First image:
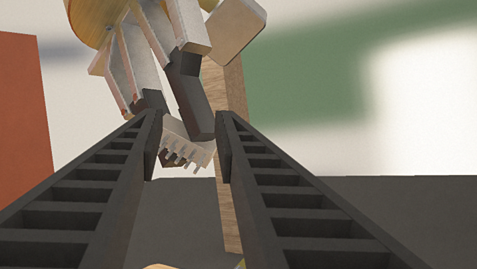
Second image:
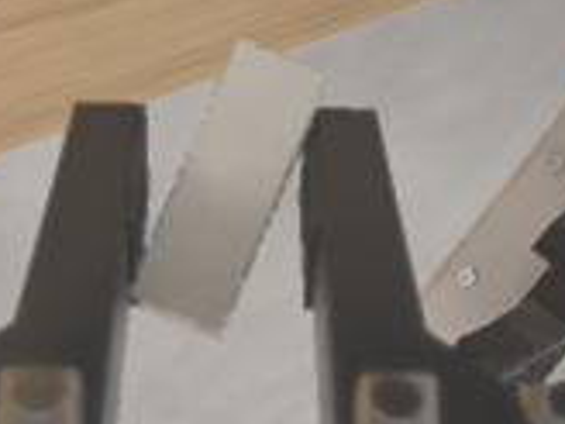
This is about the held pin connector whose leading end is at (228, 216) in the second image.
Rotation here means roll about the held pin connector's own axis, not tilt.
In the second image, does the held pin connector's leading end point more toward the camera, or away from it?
away
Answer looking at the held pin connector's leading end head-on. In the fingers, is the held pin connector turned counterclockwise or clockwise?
counterclockwise
